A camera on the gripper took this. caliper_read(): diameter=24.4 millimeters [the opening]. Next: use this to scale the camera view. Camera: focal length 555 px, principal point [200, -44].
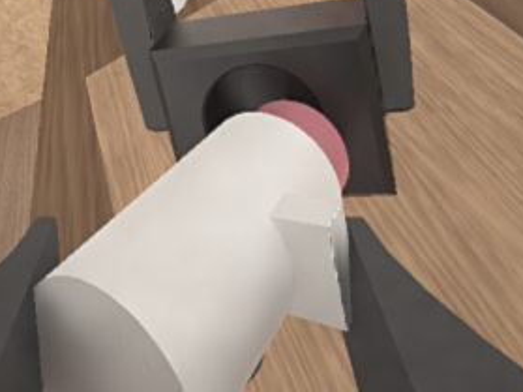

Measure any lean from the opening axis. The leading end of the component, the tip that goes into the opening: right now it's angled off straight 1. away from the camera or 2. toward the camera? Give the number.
2

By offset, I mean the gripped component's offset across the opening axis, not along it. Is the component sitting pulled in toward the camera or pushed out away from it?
Pushed out away from the camera, 1.7 mm.

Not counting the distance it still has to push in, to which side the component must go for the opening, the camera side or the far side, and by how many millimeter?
To the camera side, 1.7 mm.

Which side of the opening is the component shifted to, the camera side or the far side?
The far side, 1.7 mm.

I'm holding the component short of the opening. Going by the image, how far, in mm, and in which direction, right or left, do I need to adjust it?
7.9 mm, left

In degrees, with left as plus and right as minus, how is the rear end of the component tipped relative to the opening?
+18°

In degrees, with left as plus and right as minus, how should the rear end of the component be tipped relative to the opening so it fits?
-18°
